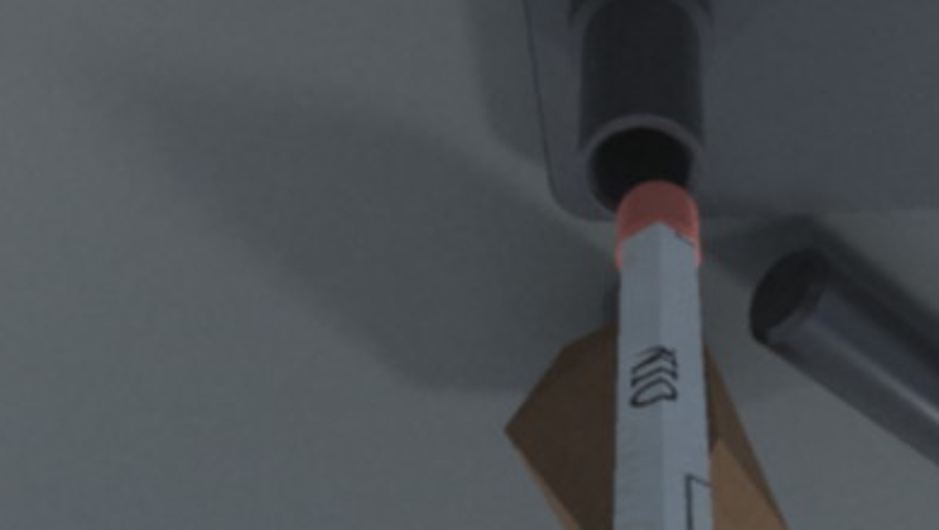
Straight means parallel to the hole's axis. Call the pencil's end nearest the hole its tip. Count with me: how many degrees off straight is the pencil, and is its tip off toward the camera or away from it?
12 degrees, away from the camera.

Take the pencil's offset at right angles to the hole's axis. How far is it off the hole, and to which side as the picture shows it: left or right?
2.0 mm to the right

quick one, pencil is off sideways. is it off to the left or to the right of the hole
to the right

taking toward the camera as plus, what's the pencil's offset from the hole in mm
-4.8 mm

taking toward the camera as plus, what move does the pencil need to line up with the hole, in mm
+4.8 mm
